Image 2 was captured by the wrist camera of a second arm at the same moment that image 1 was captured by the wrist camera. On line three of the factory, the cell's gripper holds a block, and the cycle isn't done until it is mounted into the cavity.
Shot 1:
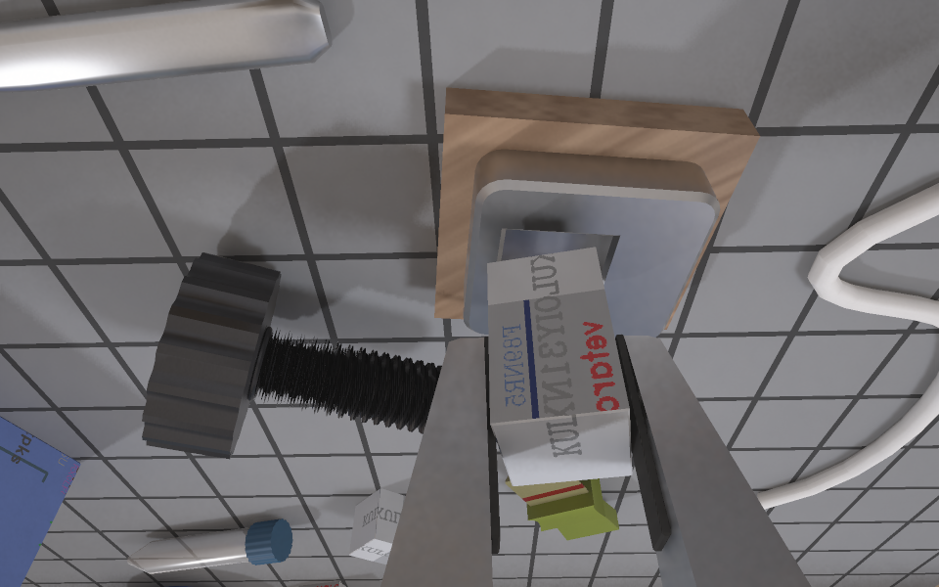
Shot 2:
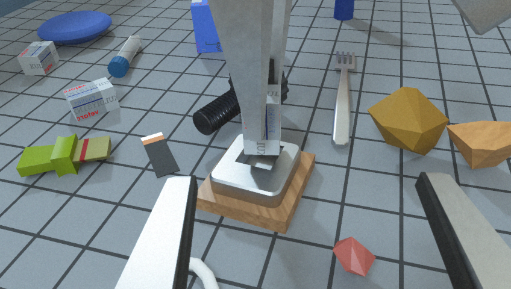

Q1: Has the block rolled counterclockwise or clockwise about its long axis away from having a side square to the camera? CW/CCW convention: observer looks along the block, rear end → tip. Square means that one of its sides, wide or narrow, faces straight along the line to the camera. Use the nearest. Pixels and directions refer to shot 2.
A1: Clockwise
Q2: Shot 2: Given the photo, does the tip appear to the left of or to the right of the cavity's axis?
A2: Right
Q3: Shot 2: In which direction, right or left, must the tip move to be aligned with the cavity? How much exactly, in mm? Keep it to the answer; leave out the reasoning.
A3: 2.3 mm left
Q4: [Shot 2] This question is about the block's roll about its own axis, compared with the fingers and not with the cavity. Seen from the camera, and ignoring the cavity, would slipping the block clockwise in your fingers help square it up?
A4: Yes
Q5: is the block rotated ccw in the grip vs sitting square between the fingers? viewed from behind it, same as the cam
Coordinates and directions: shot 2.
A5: yes
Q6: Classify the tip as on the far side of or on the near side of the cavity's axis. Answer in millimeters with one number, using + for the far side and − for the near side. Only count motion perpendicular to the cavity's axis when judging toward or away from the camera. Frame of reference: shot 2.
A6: 1.0
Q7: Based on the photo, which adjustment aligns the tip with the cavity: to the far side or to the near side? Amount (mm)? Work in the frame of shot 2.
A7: 1.0 mm to the near side
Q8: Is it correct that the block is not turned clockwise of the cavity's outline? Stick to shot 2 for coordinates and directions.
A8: Yes
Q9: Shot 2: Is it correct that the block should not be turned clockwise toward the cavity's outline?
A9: No
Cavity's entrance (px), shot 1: (551,274)
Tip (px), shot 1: (547,291)
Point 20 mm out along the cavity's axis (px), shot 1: (560,345)
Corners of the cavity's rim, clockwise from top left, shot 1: (506,232), (614,239), (590,311), (494,306)
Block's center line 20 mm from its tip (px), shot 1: (555,368)
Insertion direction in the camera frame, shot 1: [0.00, -0.72, 0.70]
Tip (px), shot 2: (263,144)
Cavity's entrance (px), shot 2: (259,153)
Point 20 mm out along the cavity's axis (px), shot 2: (258,128)
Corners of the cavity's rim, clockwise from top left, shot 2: (250,140), (282,146), (270,168), (236,160)
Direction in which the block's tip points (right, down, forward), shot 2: [0.04, 0.79, 0.62]
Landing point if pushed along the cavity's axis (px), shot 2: (263,152)
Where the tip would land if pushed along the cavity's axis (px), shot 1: (544,268)
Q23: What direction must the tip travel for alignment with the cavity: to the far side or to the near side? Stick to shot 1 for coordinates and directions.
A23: Far side
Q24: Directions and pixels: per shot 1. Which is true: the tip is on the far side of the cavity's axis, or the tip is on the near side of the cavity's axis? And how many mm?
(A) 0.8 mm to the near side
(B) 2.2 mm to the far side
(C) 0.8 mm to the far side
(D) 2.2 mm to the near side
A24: D
